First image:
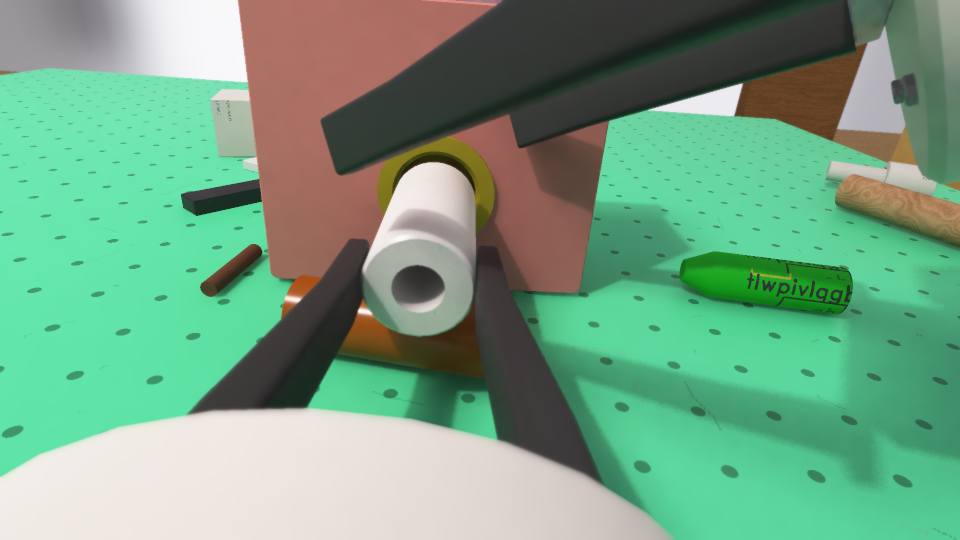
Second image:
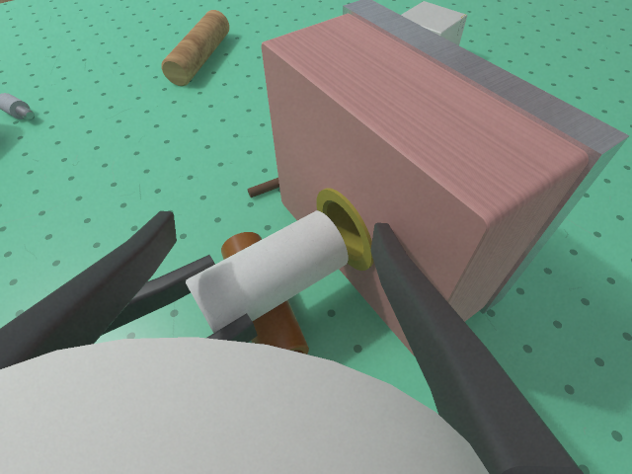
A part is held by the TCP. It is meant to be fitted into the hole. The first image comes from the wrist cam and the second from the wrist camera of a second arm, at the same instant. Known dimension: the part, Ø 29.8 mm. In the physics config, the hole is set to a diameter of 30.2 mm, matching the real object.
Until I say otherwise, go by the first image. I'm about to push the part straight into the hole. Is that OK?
Yes. It's lined up and straight, so guide it straight in.
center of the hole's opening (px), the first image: (436, 194)
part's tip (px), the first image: (434, 202)
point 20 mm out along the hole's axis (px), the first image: (432, 213)
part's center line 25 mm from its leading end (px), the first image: (430, 227)
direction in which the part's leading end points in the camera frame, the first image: [-0.01, -0.45, 0.90]
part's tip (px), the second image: (329, 238)
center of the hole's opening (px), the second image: (342, 231)
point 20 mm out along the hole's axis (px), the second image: (308, 250)
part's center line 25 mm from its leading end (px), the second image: (285, 263)
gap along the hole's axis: 7.7 mm
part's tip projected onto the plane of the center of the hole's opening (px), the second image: (342, 231)
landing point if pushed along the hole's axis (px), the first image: (436, 195)
